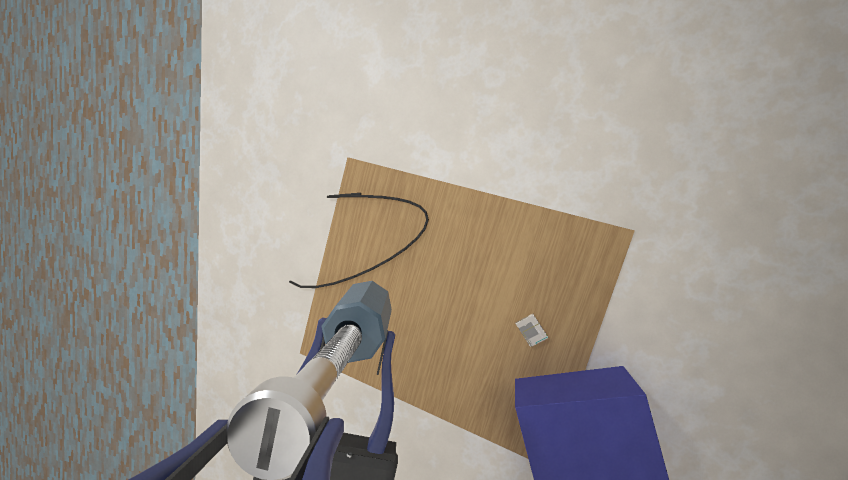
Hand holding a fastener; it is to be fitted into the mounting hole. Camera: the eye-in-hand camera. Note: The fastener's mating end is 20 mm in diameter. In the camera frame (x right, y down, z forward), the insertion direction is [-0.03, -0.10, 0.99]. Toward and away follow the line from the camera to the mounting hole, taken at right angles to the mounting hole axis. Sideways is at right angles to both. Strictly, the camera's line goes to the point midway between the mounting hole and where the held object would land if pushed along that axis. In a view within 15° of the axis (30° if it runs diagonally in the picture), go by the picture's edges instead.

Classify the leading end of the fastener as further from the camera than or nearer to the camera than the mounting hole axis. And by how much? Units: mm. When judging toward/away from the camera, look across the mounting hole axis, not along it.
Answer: 1 mm further
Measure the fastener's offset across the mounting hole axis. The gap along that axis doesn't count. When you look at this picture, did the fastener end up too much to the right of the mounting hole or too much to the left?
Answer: right
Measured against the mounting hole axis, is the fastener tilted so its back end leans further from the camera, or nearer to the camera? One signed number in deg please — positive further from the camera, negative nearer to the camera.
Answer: -1
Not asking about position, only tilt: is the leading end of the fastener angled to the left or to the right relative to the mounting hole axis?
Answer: right
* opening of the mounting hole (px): [348, 333]
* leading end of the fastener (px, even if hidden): [350, 336]
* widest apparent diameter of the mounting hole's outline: 27 px
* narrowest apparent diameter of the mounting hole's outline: 26 px
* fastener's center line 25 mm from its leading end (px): [340, 348]
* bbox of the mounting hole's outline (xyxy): [334, 320, 361, 346]
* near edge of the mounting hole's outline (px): [354, 321]
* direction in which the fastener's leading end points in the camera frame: [0.04, -0.04, 1.00]
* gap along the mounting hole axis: 2 mm
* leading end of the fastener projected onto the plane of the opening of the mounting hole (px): [350, 335]
